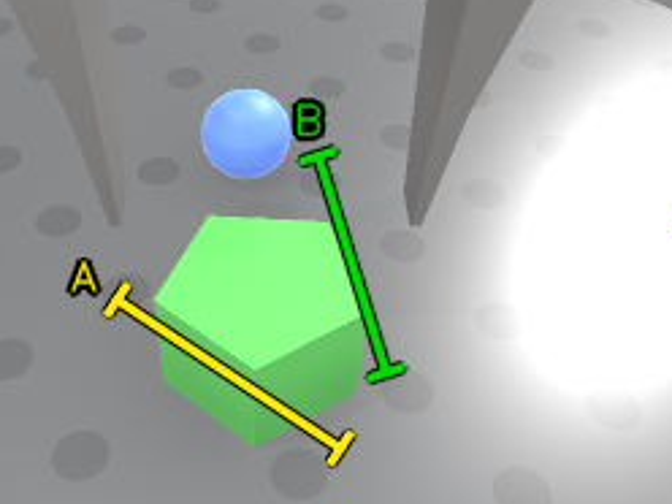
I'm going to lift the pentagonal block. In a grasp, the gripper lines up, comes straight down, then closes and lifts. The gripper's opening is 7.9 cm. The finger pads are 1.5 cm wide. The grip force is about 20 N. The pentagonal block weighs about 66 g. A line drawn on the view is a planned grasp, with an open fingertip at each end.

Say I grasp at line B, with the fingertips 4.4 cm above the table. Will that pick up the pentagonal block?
No
